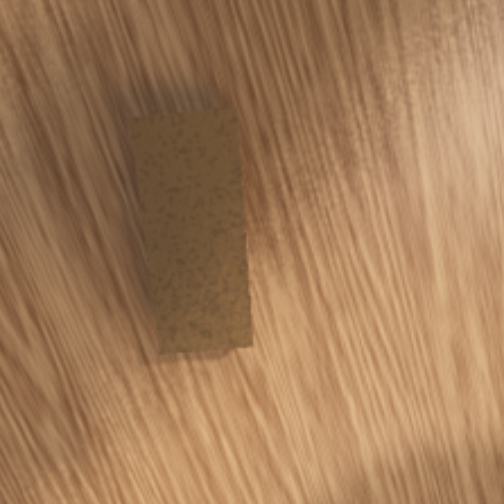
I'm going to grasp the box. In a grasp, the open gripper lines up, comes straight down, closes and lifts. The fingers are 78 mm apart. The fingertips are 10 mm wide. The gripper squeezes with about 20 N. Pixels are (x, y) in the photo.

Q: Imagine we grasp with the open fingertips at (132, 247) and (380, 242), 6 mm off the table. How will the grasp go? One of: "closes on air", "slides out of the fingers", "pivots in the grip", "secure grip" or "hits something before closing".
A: secure grip
